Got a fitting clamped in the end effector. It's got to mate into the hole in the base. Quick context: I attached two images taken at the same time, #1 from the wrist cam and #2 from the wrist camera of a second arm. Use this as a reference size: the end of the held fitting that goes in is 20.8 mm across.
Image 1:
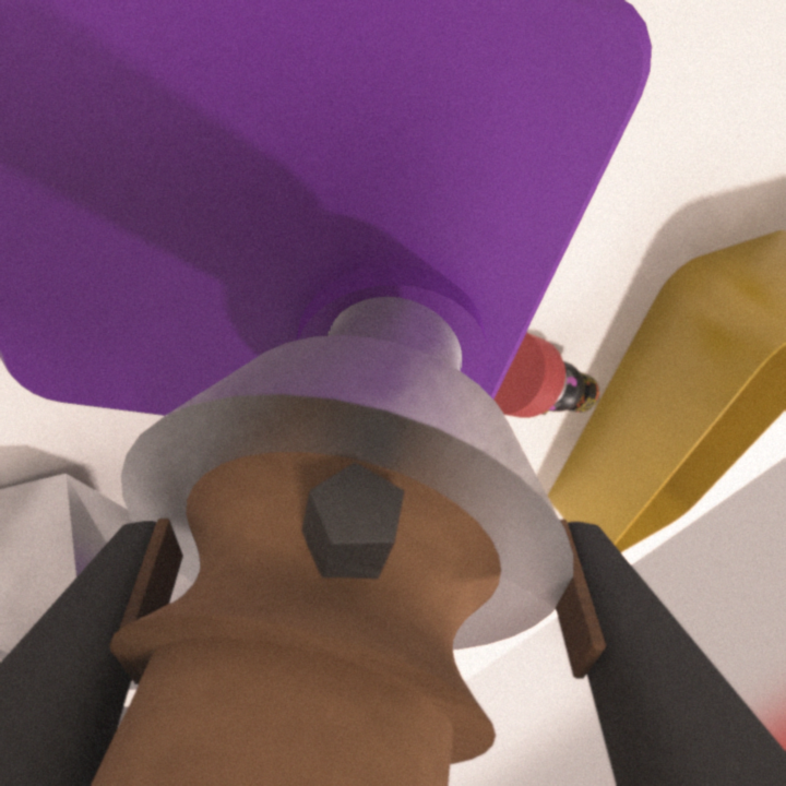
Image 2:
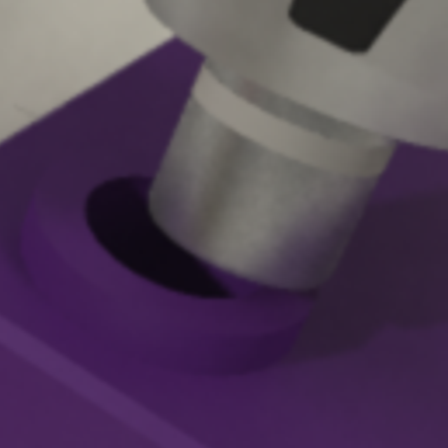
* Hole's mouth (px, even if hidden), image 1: x=391, y=367
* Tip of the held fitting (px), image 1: x=394, y=350
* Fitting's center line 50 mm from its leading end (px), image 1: x=301, y=702
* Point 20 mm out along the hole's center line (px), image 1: x=395, y=463
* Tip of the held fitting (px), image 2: x=237, y=239
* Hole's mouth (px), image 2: x=178, y=234
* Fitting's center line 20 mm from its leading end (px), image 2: x=315, y=67
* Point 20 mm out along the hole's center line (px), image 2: x=246, y=76
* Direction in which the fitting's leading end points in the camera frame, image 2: [-0.34, 0.87, 0.35]
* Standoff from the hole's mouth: 2.7 mm
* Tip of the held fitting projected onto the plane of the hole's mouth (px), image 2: x=227, y=258
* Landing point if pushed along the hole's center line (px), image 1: x=394, y=340

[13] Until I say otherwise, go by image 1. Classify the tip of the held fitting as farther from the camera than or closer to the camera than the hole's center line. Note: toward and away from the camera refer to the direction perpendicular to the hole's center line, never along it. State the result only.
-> Closer

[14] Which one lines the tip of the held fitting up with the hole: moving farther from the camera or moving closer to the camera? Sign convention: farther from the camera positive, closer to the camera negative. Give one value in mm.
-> 5.8

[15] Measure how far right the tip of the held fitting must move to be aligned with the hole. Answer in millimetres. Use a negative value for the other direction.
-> -0.6

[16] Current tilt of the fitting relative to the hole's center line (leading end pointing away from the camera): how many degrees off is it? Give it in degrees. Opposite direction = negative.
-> 0

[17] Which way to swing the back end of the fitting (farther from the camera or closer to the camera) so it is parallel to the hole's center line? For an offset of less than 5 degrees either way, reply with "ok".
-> ok
